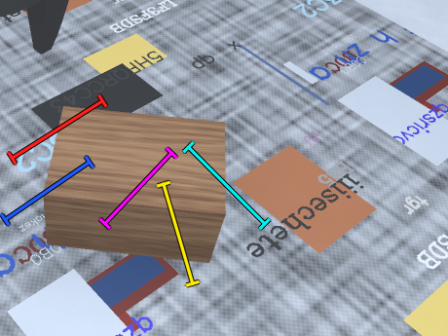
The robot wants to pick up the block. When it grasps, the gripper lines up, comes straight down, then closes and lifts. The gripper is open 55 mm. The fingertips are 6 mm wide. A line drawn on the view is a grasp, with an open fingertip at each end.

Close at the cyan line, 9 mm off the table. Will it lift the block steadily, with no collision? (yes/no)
no
